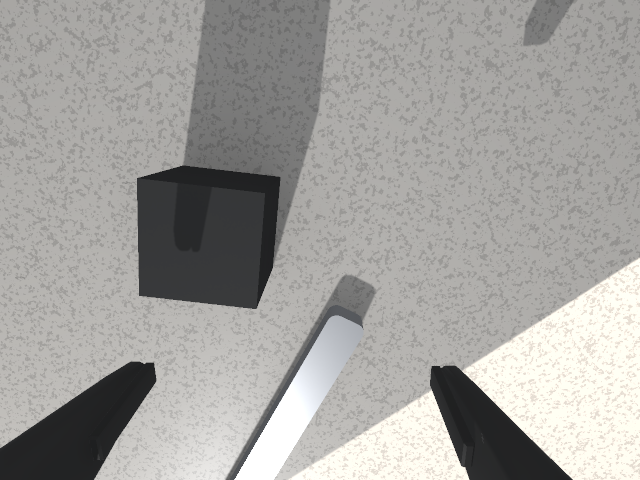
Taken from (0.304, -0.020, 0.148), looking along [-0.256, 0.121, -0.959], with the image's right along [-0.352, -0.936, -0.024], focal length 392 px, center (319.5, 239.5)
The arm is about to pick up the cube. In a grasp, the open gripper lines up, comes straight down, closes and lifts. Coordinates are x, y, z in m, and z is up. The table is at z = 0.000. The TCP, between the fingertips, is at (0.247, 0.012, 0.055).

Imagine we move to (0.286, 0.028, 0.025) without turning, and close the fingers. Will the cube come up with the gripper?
Yes

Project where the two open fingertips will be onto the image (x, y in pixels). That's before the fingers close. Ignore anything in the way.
(99, 232) and (327, 233)
